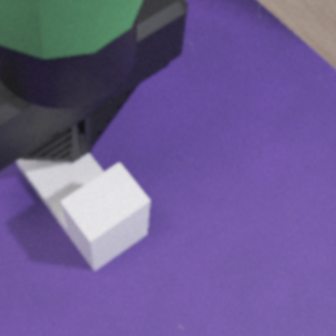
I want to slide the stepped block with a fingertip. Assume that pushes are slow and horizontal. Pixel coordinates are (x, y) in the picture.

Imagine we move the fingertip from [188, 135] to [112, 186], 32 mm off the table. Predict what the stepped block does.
It slides along with almost no turn.
